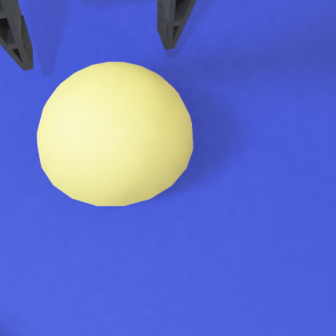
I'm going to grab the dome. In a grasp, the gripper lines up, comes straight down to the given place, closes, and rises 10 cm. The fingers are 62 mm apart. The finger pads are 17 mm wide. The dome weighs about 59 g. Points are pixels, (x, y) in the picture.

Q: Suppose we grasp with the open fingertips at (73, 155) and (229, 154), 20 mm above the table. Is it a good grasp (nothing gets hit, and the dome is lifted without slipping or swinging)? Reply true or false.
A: false
